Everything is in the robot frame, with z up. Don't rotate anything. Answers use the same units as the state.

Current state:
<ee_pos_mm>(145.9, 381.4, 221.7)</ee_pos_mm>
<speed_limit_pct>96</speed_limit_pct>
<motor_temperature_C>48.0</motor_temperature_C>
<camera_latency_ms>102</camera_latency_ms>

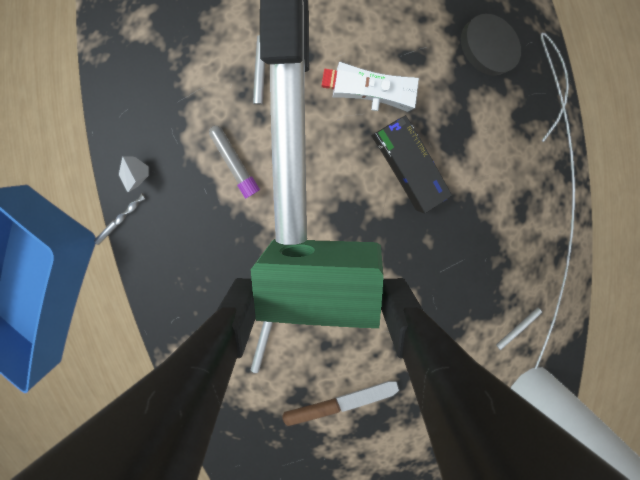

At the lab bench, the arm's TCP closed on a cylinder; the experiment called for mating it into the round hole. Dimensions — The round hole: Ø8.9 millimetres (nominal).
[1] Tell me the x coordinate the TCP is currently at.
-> 145.9

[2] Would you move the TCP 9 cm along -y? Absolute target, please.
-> (145.9, 291.4, 221.7)
